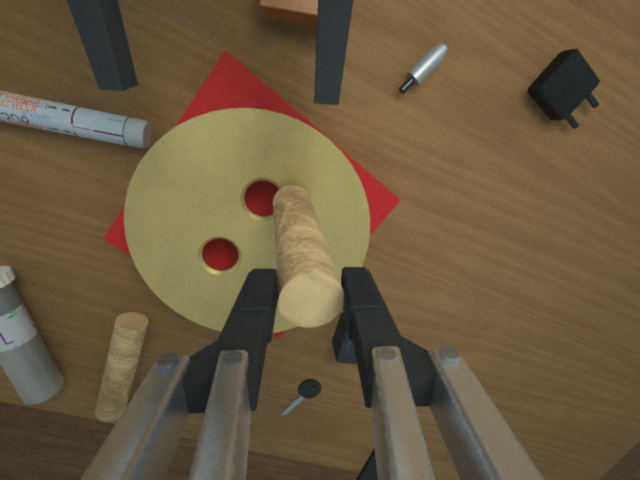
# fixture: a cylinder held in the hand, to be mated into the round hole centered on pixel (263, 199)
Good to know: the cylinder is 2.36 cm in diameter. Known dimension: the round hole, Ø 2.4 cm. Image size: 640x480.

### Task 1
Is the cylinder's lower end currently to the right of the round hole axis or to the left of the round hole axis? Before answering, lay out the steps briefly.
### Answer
Tip at x=292, y=202, round hole at x=263, y=199
Gap along the axis ≈ 5.1 mm
Pushed straight in, it lands at x=291, y=200
Its miss has a component of 28.7 px right
Scale that way ≈ 1.59 px/mm
Offset = 28.7 / 1.59 = 18.1 mm
=> right

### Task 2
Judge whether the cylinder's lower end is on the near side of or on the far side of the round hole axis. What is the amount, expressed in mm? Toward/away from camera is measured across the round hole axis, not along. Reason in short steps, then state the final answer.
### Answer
Tip at x=292, y=202, round hole at x=263, y=199
Gap along the axis ≈ 5.1 mm
Pushed straight in, it lands at x=291, y=200
Its miss has a component of 0.3 px to the far side
Scale that way ≈ 1.53 px/mm
Offset = 0.3 / 1.53 = 0.2 mm
=> far side, 0.2 mm

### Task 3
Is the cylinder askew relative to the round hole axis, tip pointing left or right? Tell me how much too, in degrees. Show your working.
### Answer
Tip at x=292, y=202
50 mm back along its center line: x=299, y=237
If it were straight, that would be at x=296, y=231
The difference has a component of 3.2 px right
At about 2.05 px/mm, that's 3.2 / 2.05 = 1.6 mm
Its rear end leans asin(1.6 / 50) = 2° that way, so its tip points left
=> left, 2 degrees

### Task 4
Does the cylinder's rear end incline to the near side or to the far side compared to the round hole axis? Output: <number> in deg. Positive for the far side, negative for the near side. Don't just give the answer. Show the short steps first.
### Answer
Tip at x=292, y=202
50 mm back along its center line: x=299, y=237
If it were straight, that would be at x=296, y=231
The difference has a component of 6.7 px to the far side
At about 1.91 px/mm, that's 6.7 / 1.91 = 3.5 mm
Its rear end leans asin(3.5 / 50) = 4° that way, so its tip points to the near side
=> +4
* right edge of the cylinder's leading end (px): x=310, y=203
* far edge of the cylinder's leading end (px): x=291, y=220
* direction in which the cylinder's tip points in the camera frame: [-0.14, -0.44, 0.89]
